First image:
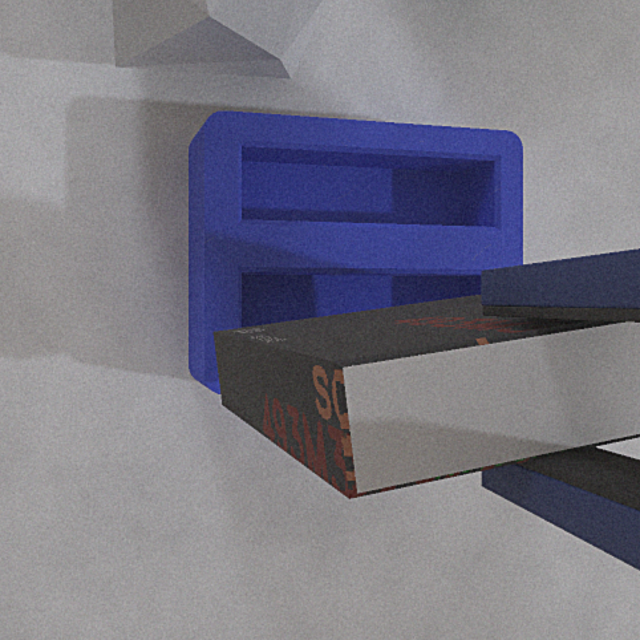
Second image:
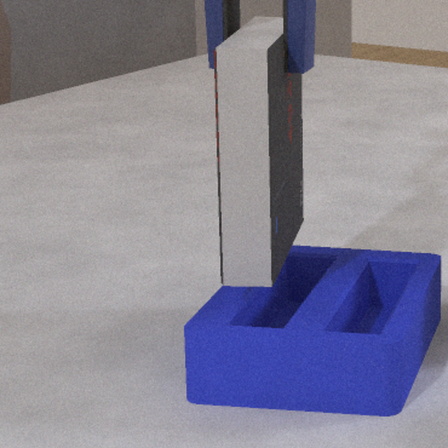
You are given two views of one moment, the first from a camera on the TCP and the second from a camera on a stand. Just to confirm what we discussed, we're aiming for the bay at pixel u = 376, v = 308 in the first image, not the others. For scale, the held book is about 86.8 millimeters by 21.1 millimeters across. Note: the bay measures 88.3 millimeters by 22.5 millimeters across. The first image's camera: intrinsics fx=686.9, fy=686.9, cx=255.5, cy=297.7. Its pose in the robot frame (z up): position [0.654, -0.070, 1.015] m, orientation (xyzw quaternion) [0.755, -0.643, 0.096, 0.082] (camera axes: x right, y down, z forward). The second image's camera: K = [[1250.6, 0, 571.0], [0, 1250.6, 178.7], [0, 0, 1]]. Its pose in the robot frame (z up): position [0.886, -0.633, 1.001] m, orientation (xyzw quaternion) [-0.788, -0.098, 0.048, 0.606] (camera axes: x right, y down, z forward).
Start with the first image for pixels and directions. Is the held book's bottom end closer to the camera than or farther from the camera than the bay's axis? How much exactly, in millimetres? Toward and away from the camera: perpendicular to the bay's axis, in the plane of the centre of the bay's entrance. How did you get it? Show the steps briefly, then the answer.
The first image: leading end at [357, 346], bay at [376, 308]
The second image: leading end at [265, 251], bay at [284, 287]
Let g be the gap along the axis, d the offset away from the first image's camera, and s the offset downward in the first image
s ≈ 12.5 mm
In the first image it looks -5.3 mm out along the axis: 0.41 g + 0.91 d - 0.06 s = -5.3
In the second image it looks 15.6 mm out along the axis: 0.94 g - 0.32 d + 0.13 s = 15.6
Solving: g = 11.4 mm, d = -10.1 mm
=> closer, 10.1 mm
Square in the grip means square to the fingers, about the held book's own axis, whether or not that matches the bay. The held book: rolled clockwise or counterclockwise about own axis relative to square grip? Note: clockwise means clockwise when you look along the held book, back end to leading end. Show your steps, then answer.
Across its leading end, its midline runs from [353, 315] to [360, 377]
Square in the fingers, that would run from [357, 314] to [357, 378]
So it's rolled about 7° counterclockwise
=> counterclockwise
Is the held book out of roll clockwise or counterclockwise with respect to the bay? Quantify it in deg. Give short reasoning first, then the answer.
Across its leading end, its midline runs from [353, 315] to [360, 377]
Matched to the bay, that would run from [357, 314] to [357, 378]
So it's rolled about 7° counterclockwise
=> counterclockwise, 7°
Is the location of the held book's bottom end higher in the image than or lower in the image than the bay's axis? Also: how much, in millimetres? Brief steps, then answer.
Leading end at [357, 346], bay at [376, 308]
Gap along the axis ≈ 11.4 mm
Pushed straight in, it lands at [342, 344]
Its miss has a component of 39.2 px down in the image
Scale that way ≈ 3.13 px/mm
Offset = 39.2 / 3.13 = 12.5 mm
=> lower, 12.5 mm
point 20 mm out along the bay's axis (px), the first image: [404, 309]
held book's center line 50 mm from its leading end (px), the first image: [442, 361]
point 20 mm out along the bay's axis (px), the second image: [283, 242]
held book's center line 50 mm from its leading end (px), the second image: [263, 140]
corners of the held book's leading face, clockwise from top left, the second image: [260, 222], [301, 223], [271, 286], [223, 285]
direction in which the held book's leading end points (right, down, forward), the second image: [-0.04, 0.96, 0.26]
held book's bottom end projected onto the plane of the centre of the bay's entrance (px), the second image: [266, 276]
